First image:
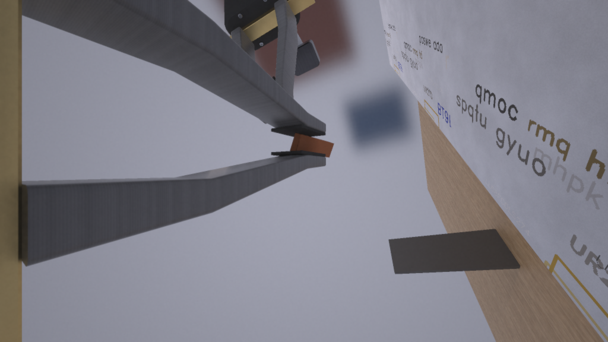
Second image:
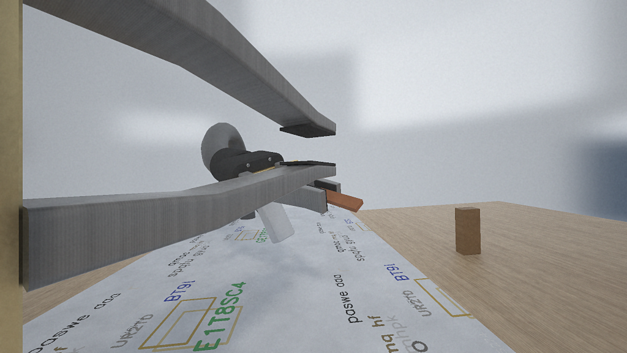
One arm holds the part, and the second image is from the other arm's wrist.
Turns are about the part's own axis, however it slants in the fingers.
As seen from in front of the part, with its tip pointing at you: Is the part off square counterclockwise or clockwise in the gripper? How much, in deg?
21 degrees counterclockwise
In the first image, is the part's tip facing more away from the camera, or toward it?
Away
